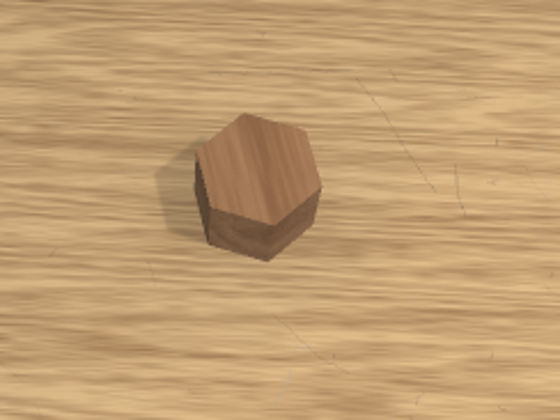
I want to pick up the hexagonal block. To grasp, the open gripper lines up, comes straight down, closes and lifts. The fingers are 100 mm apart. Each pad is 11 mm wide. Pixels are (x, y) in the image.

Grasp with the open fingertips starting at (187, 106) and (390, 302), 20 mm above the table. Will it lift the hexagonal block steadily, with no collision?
Yes
